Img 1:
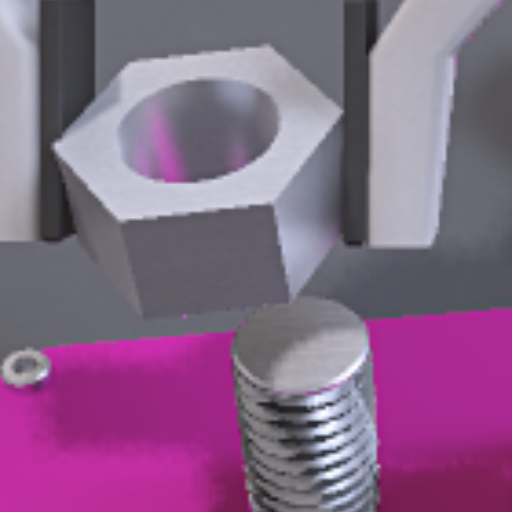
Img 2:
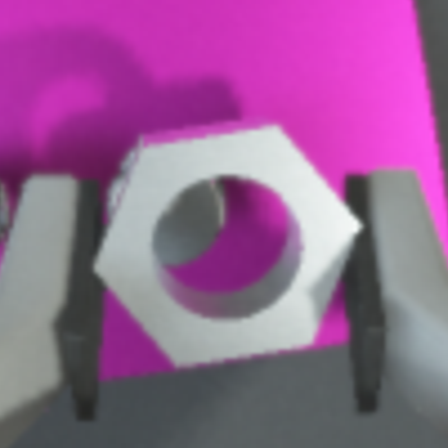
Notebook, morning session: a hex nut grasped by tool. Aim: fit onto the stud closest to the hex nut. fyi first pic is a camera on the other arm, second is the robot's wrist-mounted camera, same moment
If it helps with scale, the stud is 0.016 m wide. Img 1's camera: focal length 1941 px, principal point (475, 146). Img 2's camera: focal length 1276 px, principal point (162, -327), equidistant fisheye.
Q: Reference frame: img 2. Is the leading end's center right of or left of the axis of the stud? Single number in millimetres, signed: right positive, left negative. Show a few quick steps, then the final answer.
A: Leading end at (219, 227), stud at (165, 213)
Gap along the axis ≈ 17.6 mm
Pushed straight on, it lands at (219, 202)
Its miss has a component of 54.0 px right
Scale that way ≈ 7.5 px/mm
Offset = 54.0 / 7.5 = 7.2 mm
Final answer: 7.2

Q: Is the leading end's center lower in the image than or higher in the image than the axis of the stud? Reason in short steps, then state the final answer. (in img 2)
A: Leading end at (219, 227), stud at (165, 213)
Gap along the axis ≈ 17.6 mm
Pushed straight on, it lands at (219, 202)
Its miss has a component of 11.3 px up in the image
Scale that way ≈ 7.16 px/mm
Offset = 11.3 / 7.16 = 1.6 mm
Final answer: higher

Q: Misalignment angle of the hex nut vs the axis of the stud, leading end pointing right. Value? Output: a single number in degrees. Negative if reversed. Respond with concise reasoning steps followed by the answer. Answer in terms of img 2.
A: Leading end at (219, 227)
10 mm back along its center line: (225, 242)
If it were straight, that would be at (219, 244)
The difference has a component of 5.7 px right
At about 8.93 px/mm, that's 5.7 / 8.93 = 0.6 mm
Its rear end leans asin(0.6 / 10) = 3° that way, so its leading end points left
Final answer: -3
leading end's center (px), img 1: (219, 228)
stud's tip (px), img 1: (300, 340)
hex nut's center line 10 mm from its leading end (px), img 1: (203, 156)
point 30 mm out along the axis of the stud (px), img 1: (280, 128)
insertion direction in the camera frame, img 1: [0.01, 0.78, 0.62]
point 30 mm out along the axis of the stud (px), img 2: (154, 262)
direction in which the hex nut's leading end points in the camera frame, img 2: [-0.02, 0.25, 0.97]
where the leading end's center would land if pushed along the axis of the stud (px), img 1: (234, 348)
